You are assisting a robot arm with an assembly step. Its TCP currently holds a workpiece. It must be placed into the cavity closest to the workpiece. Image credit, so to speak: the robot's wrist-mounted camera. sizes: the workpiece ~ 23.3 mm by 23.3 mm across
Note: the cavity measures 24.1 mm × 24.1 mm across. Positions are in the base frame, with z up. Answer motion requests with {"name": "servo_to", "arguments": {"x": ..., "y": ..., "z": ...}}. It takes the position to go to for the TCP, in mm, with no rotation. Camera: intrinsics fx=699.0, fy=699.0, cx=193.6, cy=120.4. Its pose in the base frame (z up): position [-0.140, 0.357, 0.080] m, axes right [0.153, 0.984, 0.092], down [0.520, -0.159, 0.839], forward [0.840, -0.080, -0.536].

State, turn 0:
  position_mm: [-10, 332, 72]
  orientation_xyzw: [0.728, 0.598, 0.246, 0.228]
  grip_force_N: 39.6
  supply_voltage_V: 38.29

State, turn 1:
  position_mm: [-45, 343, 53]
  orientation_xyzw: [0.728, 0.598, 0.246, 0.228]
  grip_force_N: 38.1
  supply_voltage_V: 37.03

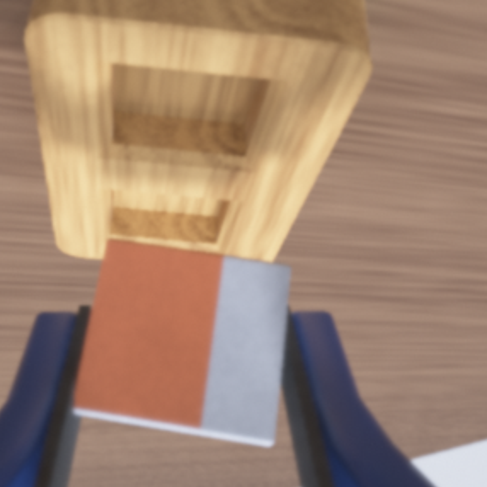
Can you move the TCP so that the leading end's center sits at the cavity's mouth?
{"name": "servo_to", "arguments": {"x": -43, "y": 343, "z": 27}}
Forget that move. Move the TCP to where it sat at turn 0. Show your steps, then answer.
Now at [-45, 343, 53]
Move by [35, -11, 19]
x: -45 + 35 = -10
y: 343 - 11 = 332
z: 53 + 19 = 72
Answer: {"name": "servo_to", "arguments": {"x": -10, "y": 332, "z": 72}}
